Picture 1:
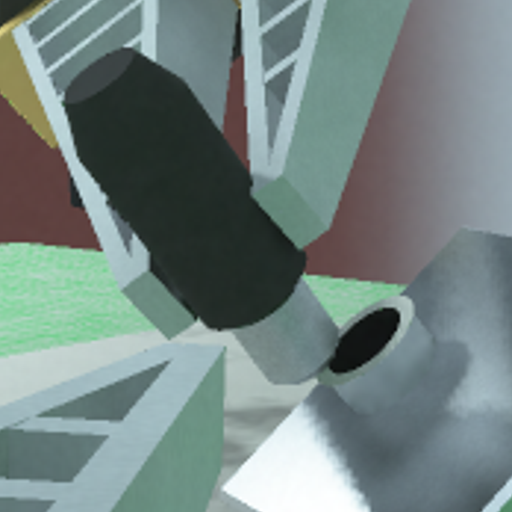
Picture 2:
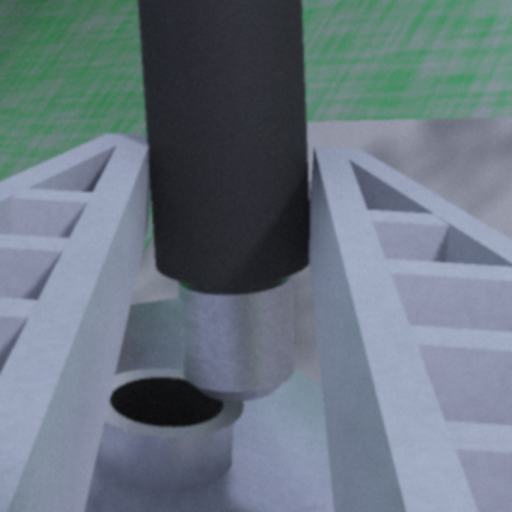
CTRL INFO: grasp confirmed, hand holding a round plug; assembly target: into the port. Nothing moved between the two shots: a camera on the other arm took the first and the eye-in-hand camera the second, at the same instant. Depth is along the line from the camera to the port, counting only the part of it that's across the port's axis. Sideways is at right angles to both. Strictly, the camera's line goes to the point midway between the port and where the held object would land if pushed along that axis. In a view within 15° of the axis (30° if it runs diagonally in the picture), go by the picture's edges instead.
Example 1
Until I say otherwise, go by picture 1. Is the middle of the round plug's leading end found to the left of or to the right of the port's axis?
left
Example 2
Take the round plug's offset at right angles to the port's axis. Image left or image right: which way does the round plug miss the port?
Image left
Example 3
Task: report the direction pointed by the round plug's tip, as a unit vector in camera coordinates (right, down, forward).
[0.52, 0.70, 0.50]
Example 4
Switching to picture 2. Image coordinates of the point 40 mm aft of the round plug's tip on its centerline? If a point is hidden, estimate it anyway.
[220, 12]
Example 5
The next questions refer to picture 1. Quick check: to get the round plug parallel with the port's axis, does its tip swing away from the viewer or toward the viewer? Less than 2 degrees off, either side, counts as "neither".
toward
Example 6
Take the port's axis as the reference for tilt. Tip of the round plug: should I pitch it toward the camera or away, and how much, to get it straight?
Toward, 4.4°
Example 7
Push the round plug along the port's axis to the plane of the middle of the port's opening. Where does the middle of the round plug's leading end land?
[319, 373]
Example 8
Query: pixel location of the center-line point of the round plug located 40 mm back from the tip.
[141, 133]
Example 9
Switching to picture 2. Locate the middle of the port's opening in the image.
[166, 401]
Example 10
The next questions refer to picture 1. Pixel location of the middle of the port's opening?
[364, 340]
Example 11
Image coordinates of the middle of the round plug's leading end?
[309, 362]
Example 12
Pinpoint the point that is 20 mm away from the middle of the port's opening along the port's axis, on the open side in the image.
[271, 235]
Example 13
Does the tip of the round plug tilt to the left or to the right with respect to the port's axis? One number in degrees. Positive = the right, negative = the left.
-5.1
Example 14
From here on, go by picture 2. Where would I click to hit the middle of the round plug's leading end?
[239, 385]
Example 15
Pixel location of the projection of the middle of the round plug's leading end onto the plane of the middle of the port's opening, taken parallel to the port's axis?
[238, 403]
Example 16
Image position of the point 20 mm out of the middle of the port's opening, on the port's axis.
[175, 224]
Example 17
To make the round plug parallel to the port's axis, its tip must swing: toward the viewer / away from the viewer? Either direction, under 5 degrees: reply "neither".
neither
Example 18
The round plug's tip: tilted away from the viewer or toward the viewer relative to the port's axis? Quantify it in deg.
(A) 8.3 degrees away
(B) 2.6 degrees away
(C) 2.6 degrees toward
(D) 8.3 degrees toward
C
